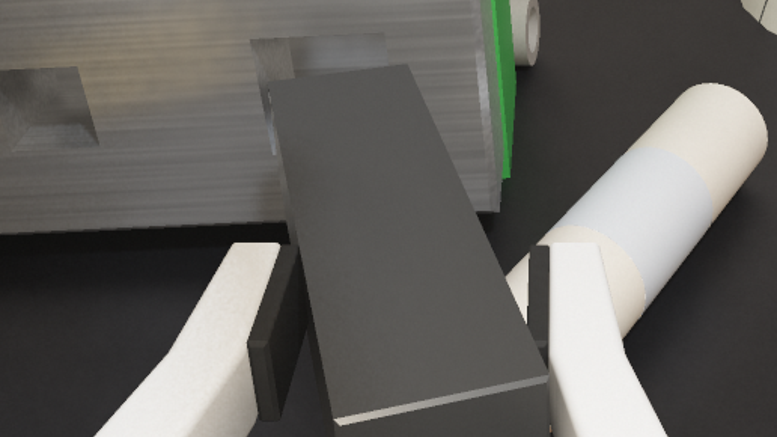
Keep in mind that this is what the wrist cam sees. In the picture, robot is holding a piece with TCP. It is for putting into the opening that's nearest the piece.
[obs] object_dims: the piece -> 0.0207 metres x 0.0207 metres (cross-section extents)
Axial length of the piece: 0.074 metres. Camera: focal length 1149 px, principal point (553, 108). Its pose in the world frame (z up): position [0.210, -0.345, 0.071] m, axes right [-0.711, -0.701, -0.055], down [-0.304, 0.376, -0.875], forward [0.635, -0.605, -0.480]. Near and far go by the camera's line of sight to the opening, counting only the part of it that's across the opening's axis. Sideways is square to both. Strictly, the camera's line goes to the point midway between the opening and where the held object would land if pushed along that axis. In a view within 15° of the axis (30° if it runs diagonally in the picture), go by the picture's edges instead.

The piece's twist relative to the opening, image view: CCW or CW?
CW
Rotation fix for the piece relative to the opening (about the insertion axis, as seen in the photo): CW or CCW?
CCW
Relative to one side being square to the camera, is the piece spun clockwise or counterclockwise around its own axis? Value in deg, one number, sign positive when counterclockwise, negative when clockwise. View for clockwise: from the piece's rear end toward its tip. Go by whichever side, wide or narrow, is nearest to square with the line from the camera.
-10
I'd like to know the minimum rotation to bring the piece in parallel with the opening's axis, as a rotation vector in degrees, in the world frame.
[0, 0, -17]
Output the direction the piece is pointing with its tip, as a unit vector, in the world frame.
[0.88, -0.47, -0.01]
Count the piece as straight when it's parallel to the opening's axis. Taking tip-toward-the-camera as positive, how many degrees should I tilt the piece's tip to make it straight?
8 degrees
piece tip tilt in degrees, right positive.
-15
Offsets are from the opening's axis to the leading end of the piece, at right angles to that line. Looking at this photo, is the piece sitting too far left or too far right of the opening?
It's sitting too far right.
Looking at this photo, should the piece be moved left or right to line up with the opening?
It should be moved left.
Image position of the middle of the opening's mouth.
(327, 95)
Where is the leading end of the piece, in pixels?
(344, 132)
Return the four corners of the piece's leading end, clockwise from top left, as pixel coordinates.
(270, 83), (403, 65), (411, 178), (285, 197)
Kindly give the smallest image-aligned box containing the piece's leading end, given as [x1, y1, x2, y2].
[270, 65, 411, 197]
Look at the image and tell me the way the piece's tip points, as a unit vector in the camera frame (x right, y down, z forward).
[-0.29, -0.44, 0.85]
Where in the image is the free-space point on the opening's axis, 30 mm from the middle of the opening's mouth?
(289, 198)
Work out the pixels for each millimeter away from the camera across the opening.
5.4
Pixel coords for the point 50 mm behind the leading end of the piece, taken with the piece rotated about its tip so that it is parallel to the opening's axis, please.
(274, 350)
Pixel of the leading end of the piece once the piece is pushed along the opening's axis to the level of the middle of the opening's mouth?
(354, 99)
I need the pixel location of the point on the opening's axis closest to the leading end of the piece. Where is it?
(314, 128)
